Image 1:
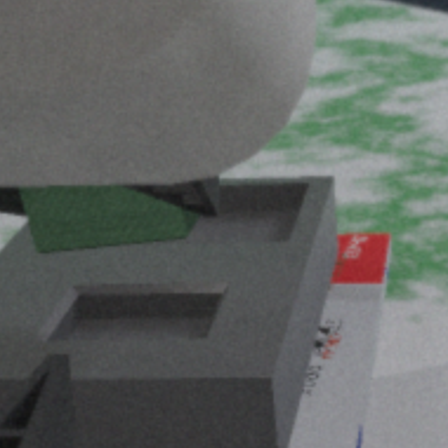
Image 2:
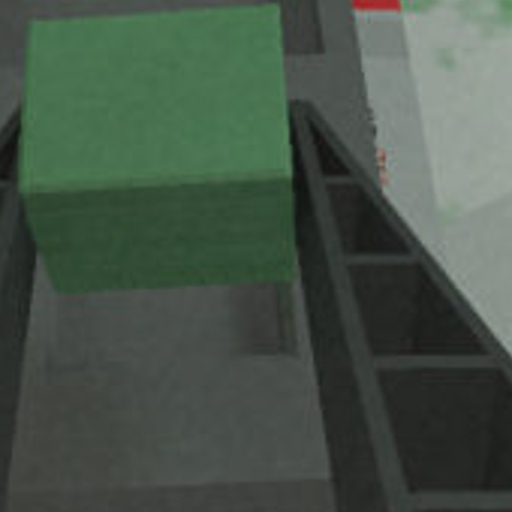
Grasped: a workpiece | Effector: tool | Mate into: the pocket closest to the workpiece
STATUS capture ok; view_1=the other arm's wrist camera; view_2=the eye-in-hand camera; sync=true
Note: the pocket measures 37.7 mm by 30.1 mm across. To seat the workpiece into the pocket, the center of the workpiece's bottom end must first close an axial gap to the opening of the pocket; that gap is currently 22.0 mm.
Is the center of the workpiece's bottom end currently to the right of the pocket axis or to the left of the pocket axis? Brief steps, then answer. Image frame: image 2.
Leading end at (174, 207), pocket at (167, 272)
Gap along the axis ≈ 22.0 mm
Pushed straight in, it lands at (174, 272)
Its miss has a component of 7.1 px to the right
Scale that way ≈ 5.86 px/mm
Offset = 7.1 / 5.86 = 1.2 mm
Answer: right

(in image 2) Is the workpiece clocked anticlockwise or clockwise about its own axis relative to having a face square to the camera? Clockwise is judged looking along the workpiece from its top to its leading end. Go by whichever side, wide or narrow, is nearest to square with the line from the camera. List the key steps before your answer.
Across its leading end, its midline runs from (65, 213) to (284, 200)
Square to the camera, that would run from (66, 228) to (282, 185)
So it's rolled about 9° clockwise
Answer: clockwise
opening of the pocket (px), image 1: (135, 310)
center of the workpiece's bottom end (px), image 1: (128, 225)
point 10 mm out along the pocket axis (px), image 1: (130, 272)
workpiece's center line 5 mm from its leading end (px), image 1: (124, 205)
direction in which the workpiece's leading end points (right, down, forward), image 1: [0.17, 0.89, 0.43]
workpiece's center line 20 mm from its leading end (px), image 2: (161, 138)
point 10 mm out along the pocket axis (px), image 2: (167, 244)
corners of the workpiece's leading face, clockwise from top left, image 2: (67, 141), (279, 127), (290, 278), (62, 291)
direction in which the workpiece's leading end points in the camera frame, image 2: [0.09, 0.55, 0.83]
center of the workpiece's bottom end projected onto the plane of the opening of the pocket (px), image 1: (140, 310)

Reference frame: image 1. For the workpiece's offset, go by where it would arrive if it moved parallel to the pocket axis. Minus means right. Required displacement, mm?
1.2 mm

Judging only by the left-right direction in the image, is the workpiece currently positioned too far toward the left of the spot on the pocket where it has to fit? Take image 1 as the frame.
No
